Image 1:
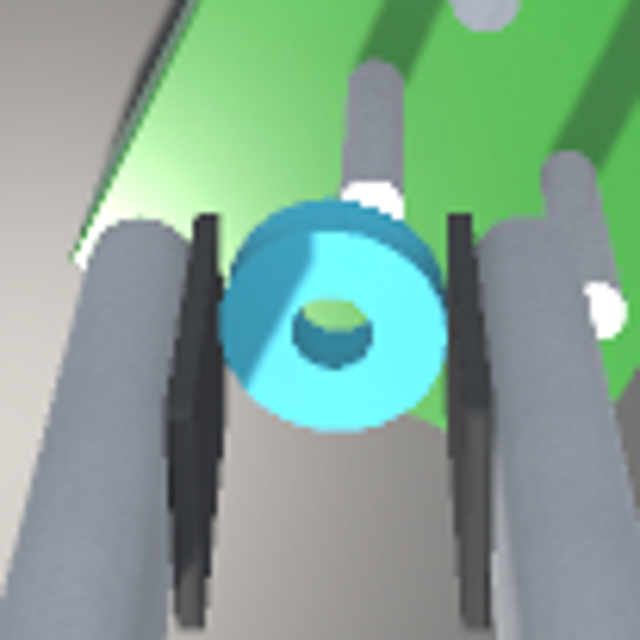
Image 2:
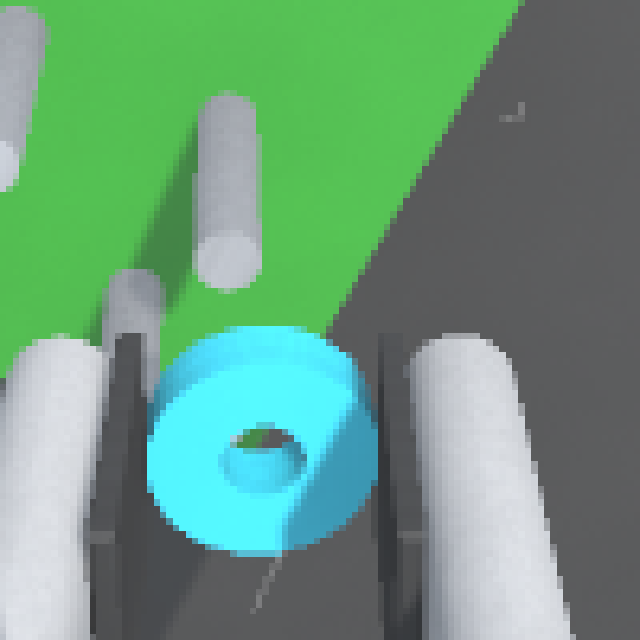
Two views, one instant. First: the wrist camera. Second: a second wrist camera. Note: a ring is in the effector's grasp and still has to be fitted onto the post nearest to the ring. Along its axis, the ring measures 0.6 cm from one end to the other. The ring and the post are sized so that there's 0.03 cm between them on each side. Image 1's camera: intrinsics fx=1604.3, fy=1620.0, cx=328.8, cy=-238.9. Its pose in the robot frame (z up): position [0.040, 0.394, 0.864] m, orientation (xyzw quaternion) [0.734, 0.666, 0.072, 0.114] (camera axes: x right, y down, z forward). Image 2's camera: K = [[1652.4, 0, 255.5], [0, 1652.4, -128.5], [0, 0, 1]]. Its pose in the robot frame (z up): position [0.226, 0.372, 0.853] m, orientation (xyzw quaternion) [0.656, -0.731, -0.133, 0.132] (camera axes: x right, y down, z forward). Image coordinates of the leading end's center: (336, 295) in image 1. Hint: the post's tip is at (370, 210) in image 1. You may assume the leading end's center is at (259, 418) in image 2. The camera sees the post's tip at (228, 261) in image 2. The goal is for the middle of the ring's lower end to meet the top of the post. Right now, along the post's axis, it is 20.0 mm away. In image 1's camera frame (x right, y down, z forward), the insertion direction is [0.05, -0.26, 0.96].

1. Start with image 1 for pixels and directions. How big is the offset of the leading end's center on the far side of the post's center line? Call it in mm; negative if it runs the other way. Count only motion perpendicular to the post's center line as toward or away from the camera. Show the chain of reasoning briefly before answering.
Image 1: leading end at (336, 295), post at (370, 210)
Image 2: leading end at (259, 418), post at (228, 261)
Let g be the gap along the axis, d the offset away from image 1's camera, and s the offset to the right in image 1
s ≈ -2.9 mm
In image 1 it looks 7.8 mm out along the axis: 0.51 g + 0.86 d + 0.01 s = 7.8
In image 2 it looks 13.8 mm out along the axis: 0.57 g - 0.82 d - 0.03 s = 13.8
Solving: g = 20.0 mm, d = -2.8 mm
Answer: -2.8
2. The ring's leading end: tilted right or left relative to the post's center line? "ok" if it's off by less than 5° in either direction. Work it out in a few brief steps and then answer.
Leading end at (336, 295)
10 mm back along its center line: (327, 364)
If it were straight, that would be at (332, 362)
The difference has a component of 4.5 px left
At about 11.47 px/mm, that's 4.5 / 11.47 = 0.4 mm
Its back end leans asin(0.4 / 10) = 2° that way, so its leading end points right
Answer: ok
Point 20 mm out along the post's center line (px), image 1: (366, 324)
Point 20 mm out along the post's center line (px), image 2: (228, 392)
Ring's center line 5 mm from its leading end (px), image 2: (263, 456)
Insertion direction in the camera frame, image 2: [-0.02, -0.37, 0.93]
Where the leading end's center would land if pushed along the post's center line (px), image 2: (255, 285)
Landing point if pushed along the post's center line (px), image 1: (344, 184)
